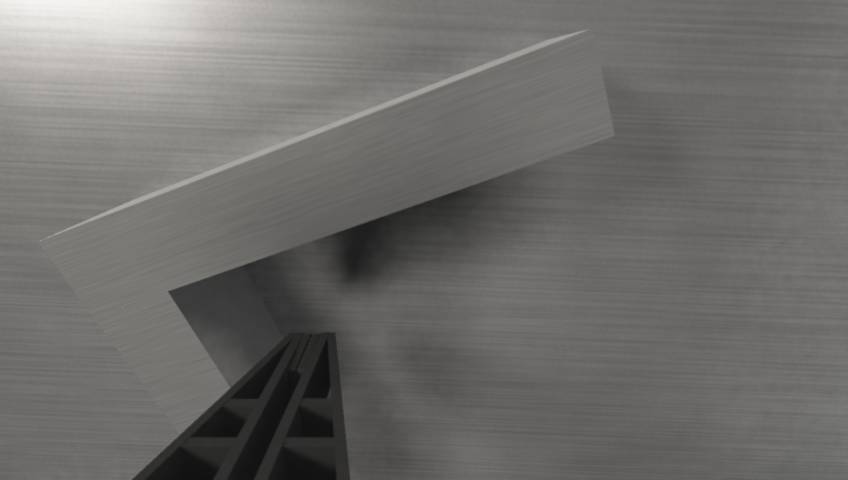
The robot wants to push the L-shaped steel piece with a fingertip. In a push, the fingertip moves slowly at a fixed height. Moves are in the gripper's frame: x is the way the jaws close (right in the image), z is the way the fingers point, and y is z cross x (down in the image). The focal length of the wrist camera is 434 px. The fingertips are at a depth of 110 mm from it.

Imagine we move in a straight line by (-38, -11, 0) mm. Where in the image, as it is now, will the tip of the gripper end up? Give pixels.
(158, 317)

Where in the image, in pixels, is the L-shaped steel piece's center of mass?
(289, 258)

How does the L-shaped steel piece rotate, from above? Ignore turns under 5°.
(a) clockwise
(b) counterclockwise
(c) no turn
a

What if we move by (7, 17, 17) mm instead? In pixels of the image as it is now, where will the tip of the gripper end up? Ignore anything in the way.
(357, 367)

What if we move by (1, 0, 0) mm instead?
(320, 353)
